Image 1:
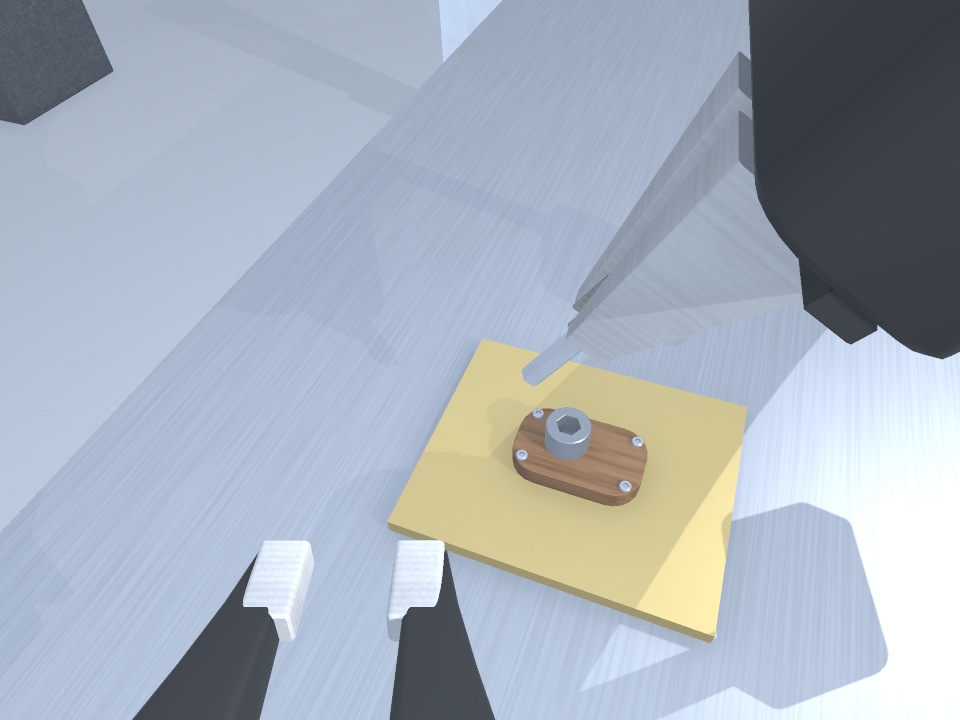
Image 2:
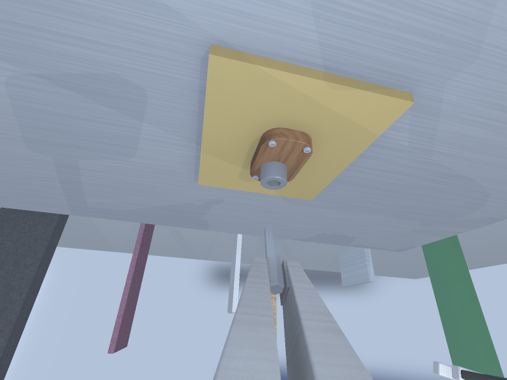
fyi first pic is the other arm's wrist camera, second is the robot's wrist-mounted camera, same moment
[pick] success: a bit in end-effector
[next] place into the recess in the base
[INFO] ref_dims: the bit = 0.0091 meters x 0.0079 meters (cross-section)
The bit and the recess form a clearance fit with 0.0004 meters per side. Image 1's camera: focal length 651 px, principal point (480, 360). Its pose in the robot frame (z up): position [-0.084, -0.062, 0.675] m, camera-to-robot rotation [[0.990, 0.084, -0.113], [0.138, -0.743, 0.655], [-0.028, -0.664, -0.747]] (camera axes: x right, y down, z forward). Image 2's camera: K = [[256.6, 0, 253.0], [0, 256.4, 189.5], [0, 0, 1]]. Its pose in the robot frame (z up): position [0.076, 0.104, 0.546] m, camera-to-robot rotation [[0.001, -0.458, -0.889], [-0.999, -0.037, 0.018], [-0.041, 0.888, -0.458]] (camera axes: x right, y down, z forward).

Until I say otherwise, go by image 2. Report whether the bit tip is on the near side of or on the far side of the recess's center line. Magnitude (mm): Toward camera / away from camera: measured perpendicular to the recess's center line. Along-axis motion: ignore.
far side, 16.1 mm
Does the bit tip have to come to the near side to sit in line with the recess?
yes
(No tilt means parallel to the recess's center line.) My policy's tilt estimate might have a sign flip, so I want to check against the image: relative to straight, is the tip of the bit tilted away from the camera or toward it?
The tip is tilted away from the camera.
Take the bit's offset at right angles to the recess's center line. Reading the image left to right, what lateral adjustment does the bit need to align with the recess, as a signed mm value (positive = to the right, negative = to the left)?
+2.0 mm
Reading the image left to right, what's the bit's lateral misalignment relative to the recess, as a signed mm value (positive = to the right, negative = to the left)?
-2.0 mm
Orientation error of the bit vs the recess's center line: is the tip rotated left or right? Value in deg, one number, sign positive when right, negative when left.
-4
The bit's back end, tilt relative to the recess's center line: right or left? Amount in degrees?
right, 4°
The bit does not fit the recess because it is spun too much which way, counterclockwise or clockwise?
counterclockwise
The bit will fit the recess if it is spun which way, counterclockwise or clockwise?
clockwise
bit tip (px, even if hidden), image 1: (530, 376)
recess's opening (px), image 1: (568, 424)
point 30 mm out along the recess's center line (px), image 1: (574, 376)
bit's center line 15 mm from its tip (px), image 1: (554, 357)
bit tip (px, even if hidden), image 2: (270, 228)
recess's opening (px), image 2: (273, 183)
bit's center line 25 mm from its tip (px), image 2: (272, 254)
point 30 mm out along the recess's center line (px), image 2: (273, 226)
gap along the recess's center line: 26.3 mm
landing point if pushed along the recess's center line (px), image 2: (270, 194)
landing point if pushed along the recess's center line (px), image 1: (528, 418)
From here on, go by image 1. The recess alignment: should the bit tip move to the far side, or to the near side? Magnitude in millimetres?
near side, 1.0 mm
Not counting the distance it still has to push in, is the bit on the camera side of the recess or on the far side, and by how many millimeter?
On the far side, 1.0 mm.
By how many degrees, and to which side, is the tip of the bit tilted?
34° to the left
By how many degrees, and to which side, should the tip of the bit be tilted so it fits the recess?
34° to the right
